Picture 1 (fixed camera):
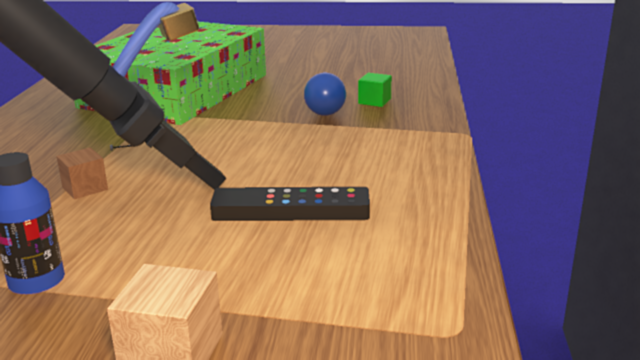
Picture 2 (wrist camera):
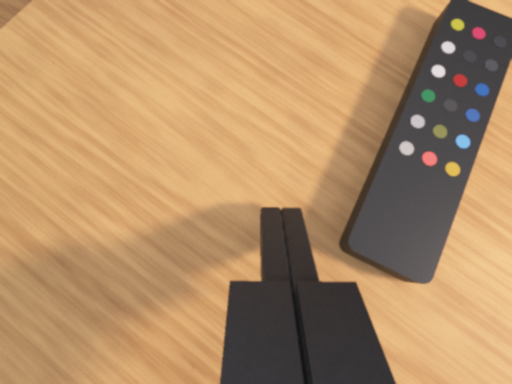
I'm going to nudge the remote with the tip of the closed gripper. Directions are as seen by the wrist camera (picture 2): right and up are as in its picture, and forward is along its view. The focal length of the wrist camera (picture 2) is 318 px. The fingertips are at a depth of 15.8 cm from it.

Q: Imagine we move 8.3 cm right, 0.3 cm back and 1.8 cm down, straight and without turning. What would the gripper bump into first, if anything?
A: The remote

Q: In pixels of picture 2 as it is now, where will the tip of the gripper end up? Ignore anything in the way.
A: (451, 259)

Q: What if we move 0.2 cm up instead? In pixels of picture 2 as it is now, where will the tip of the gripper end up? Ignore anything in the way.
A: (279, 217)

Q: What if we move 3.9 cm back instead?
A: (287, 231)

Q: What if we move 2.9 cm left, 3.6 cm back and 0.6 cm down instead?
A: (210, 246)
